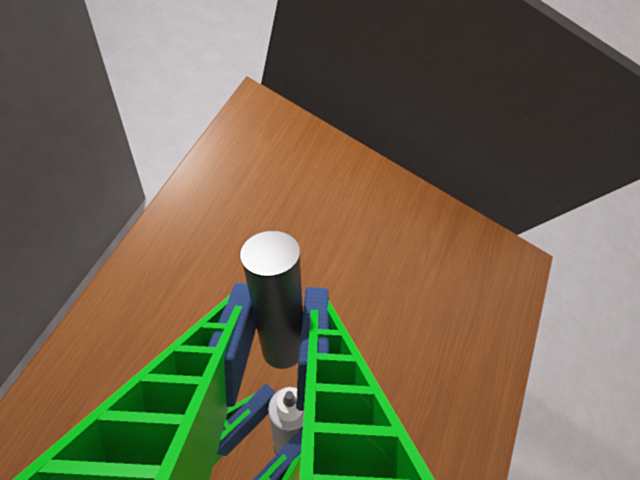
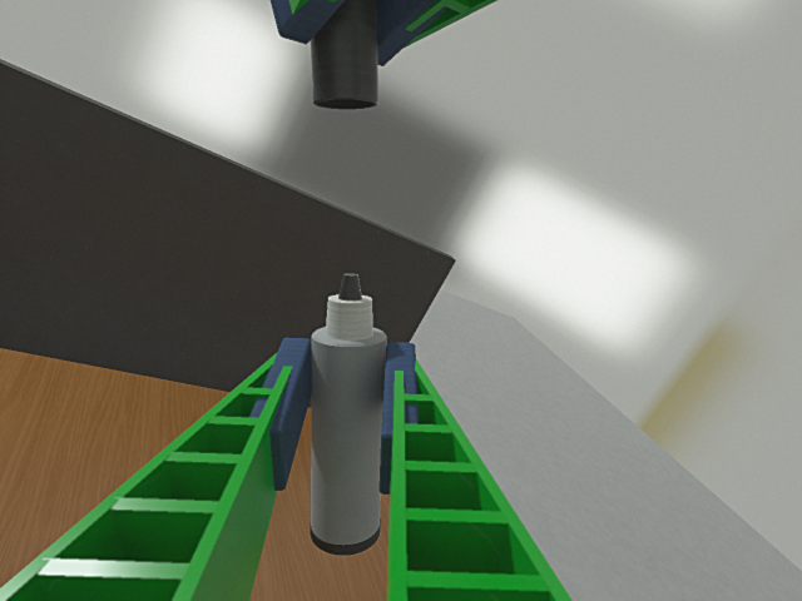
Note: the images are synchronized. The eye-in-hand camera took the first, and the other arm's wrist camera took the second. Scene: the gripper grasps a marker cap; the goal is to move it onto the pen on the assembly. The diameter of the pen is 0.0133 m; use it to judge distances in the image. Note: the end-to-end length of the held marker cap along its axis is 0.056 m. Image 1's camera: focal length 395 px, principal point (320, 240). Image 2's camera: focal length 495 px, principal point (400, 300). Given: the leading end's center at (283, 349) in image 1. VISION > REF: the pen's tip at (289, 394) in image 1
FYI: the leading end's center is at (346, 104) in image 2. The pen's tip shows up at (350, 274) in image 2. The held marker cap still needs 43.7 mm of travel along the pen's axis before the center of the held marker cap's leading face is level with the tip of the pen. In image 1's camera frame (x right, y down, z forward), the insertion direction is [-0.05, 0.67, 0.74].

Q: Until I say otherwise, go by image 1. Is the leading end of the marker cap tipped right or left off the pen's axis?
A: right
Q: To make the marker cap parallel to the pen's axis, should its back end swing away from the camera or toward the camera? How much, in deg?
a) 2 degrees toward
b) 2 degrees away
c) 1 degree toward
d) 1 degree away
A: a
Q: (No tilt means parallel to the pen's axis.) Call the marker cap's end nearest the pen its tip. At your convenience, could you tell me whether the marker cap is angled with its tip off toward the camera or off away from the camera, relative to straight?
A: Toward
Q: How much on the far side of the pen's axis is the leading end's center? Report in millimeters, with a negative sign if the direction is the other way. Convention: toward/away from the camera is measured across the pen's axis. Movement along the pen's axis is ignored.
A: 1.3
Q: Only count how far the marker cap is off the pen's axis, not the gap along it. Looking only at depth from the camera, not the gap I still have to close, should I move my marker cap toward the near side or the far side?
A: Toward the near side.
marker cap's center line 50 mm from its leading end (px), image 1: (272, 265)
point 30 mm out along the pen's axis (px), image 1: (288, 367)
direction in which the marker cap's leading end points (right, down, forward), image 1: [0.00, 0.69, 0.72]
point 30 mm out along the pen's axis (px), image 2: (353, 160)
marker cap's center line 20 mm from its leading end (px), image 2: (343, 17)
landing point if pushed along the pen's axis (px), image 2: (343, 274)
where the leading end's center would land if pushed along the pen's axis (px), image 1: (285, 392)
